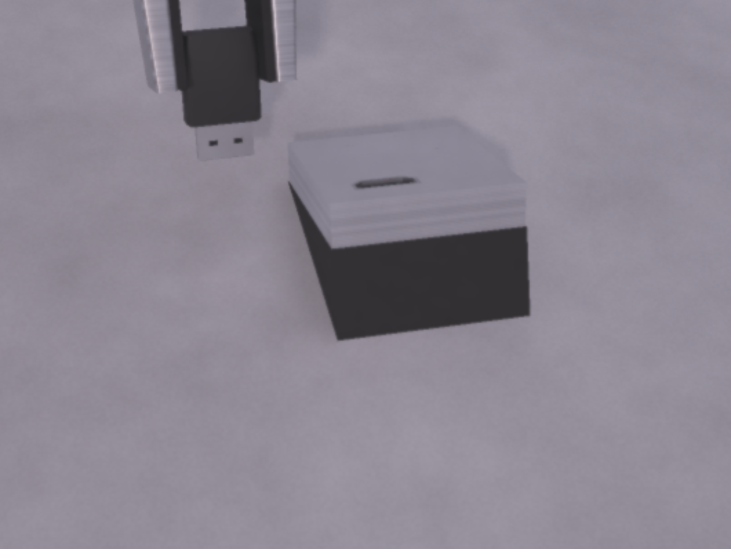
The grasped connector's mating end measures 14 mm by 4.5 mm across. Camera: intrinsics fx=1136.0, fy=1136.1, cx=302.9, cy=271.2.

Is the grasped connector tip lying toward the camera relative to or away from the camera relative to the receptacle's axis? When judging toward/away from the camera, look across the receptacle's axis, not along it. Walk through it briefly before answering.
Leading end at (225, 155), receptacle at (385, 182)
Gap along the axis ≈ 2.4 mm
Pushed straight in, it lands at (225, 165)
Its miss has a component of 24.5 px away from the camera
Scale that way ≈ 1.27 px/mm
Offset = 24.5 / 1.27 = 19.3 mm
Answer: Away

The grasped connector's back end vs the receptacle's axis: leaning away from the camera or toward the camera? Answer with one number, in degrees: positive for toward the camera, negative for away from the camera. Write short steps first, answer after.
Leading end at (225, 155)
30 mm back along its center line: (217, 36)
If it were straight, that would be at (216, 35)
The difference has a component of 0.2 px toward the camera
At about 0.85 px/mm, that's 0.2 / 0.85 = 0.2 mm
Its back end leans asin(0.2 / 30) = 0° that way
Answer: 0

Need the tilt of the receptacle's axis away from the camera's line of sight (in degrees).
72

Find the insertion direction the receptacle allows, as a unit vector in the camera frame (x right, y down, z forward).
[0.04, 0.92, 0.39]

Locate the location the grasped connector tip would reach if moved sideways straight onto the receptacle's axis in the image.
(384, 172)
